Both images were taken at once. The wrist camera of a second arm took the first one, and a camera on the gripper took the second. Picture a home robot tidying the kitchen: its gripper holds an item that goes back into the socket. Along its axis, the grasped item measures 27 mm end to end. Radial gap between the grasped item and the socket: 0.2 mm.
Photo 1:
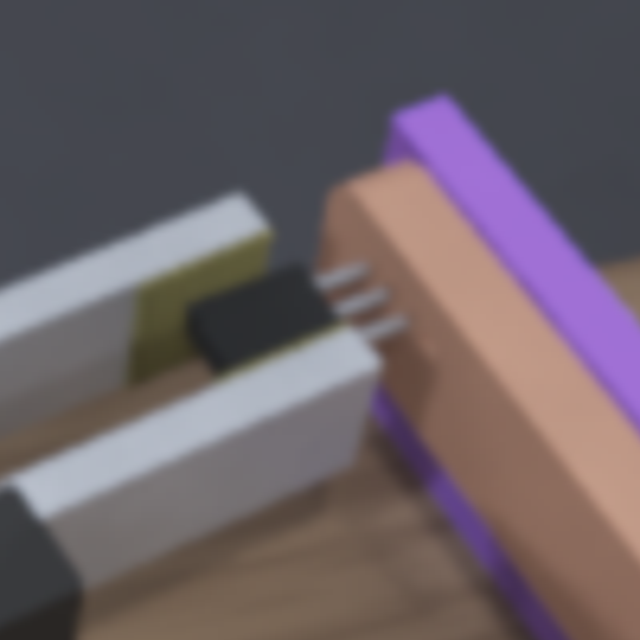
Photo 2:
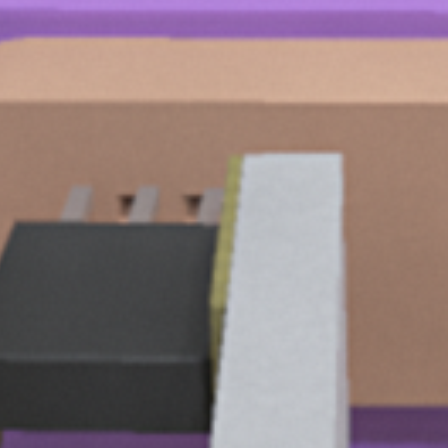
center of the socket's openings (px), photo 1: (408, 317)
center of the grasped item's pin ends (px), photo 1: (386, 294)
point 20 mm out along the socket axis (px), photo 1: (281, 370)
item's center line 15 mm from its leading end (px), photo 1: (290, 331)
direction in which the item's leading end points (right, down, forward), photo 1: [0.91, -0.34, 0.25]
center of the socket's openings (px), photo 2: (198, 210)
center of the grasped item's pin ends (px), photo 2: (149, 195)
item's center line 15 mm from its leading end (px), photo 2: (116, 300)
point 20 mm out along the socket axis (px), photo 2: (162, 356)
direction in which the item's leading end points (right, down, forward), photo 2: [0.02, -0.41, 0.91]
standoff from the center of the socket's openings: 1.8 mm
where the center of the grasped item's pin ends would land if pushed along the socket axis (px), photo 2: (153, 183)
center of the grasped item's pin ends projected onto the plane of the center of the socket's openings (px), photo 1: (397, 290)

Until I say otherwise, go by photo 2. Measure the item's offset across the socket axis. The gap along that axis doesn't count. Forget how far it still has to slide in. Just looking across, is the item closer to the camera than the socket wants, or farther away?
closer

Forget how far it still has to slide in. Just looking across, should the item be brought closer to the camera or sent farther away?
farther away
